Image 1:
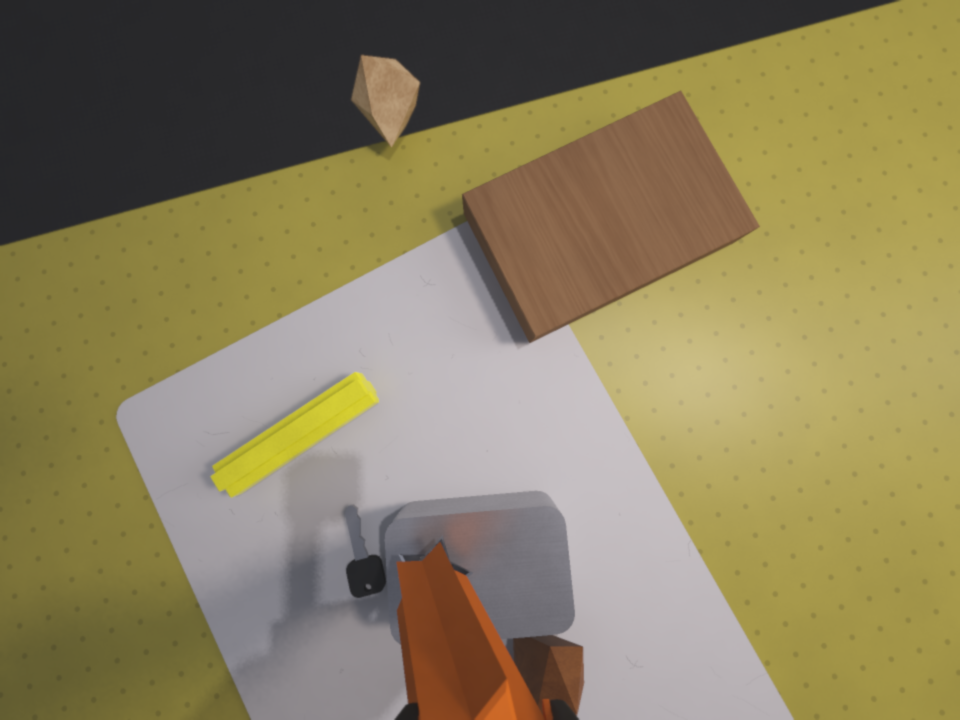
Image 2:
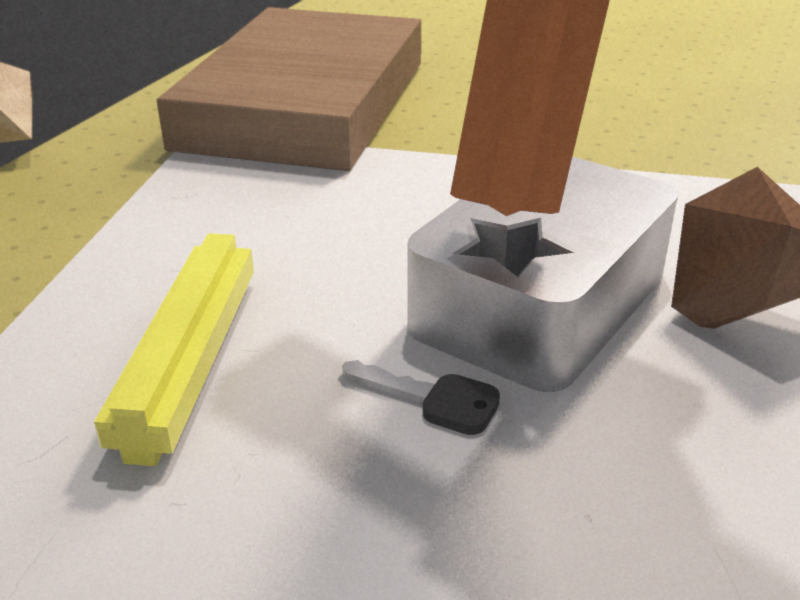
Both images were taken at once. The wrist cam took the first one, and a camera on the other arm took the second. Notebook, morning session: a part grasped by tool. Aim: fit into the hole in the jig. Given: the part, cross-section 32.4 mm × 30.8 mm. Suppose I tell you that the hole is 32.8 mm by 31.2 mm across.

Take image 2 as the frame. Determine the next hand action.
Tilt the part's tail end 8° left and 13° toward the camera, pivoting on its tip. Roll it 3° counterclockwise, as seen from its tail end. Shift the part 3 mm right and 2 mm toward the camera. Then push it straight in.
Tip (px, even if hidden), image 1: (428, 580)
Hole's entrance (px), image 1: (432, 576)
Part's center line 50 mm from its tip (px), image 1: (449, 646)
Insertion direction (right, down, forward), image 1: [0.01, 0.09, 1.00]
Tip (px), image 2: (502, 201)
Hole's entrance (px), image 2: (510, 243)
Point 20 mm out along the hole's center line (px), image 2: (515, 183)
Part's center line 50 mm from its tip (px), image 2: (539, 29)
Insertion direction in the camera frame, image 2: [0.00, 0.82, 0.57]
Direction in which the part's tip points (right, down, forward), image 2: [-0.16, 0.91, 0.38]
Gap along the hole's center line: 13 mm
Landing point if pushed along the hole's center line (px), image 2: (500, 239)
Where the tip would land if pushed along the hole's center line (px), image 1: (432, 568)
